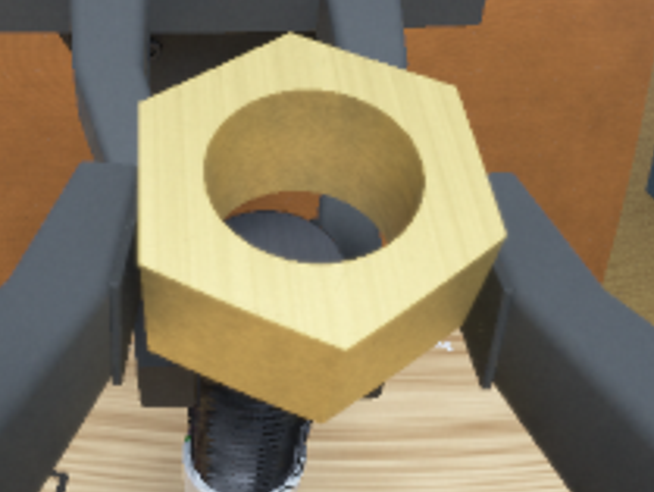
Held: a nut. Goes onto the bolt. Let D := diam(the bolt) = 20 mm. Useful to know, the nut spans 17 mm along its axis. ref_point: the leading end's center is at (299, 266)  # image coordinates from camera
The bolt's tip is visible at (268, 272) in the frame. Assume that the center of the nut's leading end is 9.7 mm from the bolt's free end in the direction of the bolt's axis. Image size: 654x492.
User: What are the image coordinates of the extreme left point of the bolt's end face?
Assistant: (192, 261)
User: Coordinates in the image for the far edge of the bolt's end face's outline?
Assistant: (277, 211)
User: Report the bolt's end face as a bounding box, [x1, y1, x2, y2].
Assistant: [191, 211, 344, 338]
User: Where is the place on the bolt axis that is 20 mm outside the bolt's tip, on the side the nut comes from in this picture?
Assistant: (280, 170)
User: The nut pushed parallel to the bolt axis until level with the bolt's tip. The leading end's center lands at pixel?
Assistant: (291, 309)
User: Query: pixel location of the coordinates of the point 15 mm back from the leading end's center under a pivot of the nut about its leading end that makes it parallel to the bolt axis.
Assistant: (312, 183)
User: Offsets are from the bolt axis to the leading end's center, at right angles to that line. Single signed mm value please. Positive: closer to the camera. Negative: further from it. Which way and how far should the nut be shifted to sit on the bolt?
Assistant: -4.7
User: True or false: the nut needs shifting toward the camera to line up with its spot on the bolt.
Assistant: False
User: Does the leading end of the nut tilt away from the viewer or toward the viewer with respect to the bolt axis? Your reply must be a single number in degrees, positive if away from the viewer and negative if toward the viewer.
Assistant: 0
